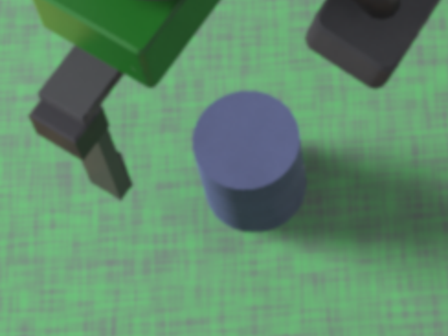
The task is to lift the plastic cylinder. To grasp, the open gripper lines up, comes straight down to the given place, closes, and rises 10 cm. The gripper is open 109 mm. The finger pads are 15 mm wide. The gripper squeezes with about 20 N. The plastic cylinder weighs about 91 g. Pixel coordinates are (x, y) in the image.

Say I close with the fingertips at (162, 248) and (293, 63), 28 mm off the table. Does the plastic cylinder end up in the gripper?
Yes.
